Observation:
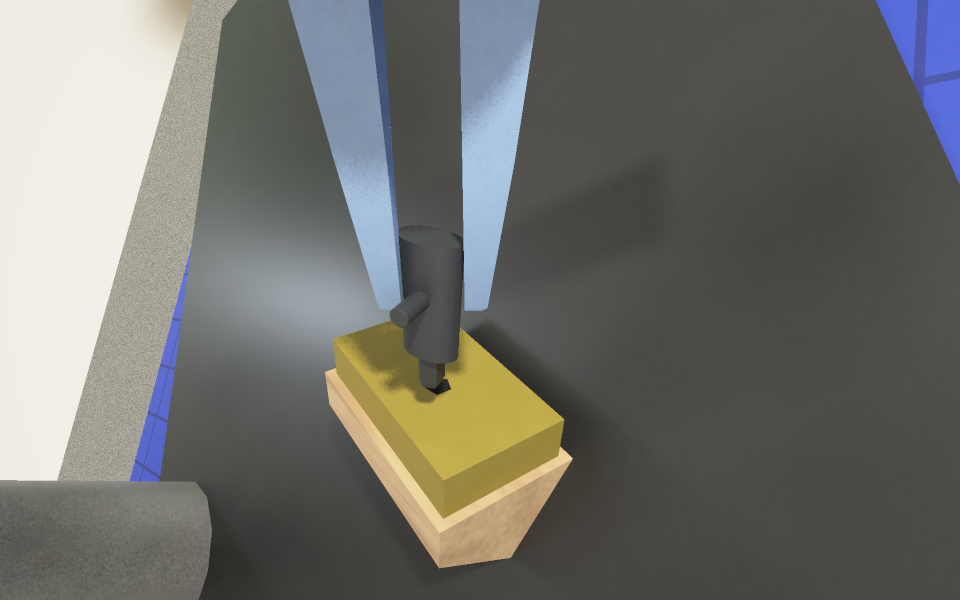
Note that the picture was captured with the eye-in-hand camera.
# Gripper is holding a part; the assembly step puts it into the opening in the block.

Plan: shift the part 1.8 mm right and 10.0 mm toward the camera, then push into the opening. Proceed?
Not yet. That move goes the wrong way. Turn the part 28° clockwise, as seen from its tail end. Shift the part 1.8 mm right and 10.0 mm away from the camera. Then slide it straight in.

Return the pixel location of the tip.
(430, 382)

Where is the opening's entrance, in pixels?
(438, 385)

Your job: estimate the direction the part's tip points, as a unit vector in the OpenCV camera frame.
[-0.04, 0.85, 0.53]

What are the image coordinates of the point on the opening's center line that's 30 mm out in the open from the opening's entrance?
(438, 285)

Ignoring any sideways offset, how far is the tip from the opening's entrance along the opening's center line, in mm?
9.5 mm

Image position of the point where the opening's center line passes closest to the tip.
(438, 356)

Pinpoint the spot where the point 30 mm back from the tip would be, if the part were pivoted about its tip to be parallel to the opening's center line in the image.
(430, 270)

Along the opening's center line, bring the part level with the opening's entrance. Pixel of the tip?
(431, 412)
